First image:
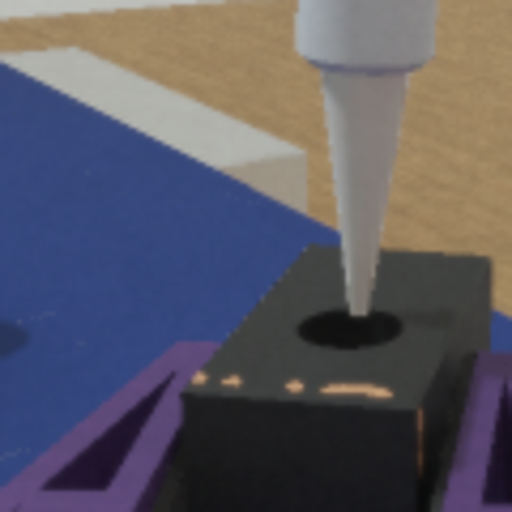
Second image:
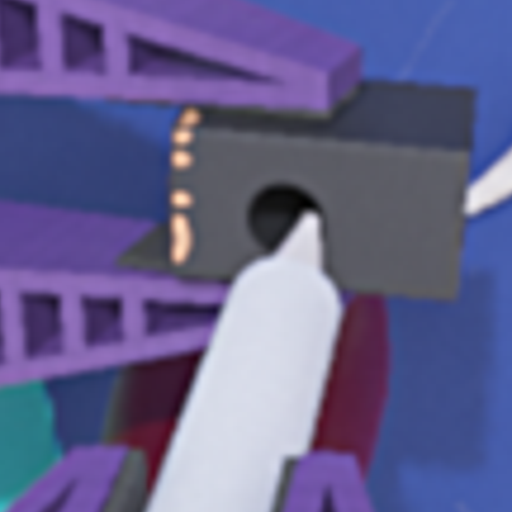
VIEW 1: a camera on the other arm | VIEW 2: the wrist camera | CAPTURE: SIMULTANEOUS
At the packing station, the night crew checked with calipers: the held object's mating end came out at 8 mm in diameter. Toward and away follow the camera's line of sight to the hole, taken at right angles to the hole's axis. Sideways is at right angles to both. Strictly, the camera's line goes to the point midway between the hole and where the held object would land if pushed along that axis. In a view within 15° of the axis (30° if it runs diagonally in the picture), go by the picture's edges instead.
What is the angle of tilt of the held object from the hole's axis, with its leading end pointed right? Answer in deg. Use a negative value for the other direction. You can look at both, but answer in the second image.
-1
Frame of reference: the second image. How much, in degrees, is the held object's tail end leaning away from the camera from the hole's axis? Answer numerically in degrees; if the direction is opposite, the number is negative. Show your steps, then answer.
If it were straight, the held object would be seen about 22° from end-on
It's seen about 24° from end-on
Its tail end leans 24 - 22 = 2° away from the camera, so its leading end points toward the camera
Final answer: 2
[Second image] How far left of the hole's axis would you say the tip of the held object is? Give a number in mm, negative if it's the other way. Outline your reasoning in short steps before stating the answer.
Leading end at x=311, y=221, hole at x=284, y=219
Gap along the axis ≈ 0.2 mm
Pushed straight in, it lands at x=311, y=221
Its miss has a component of 25.8 px right
Scale that way ≈ 8.3 px/mm
Offset = 25.8 / 8.3 = 3.1 mm
Final answer: -3.1
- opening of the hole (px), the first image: x=350, y=328
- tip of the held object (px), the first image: x=359, y=312
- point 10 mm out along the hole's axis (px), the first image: x=349, y=221
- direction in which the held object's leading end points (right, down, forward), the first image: [-0.07, 0.96, 0.28]
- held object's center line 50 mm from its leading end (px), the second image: x=247, y=427
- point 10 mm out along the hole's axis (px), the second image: x=272, y=249
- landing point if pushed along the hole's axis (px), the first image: x=359, y=314
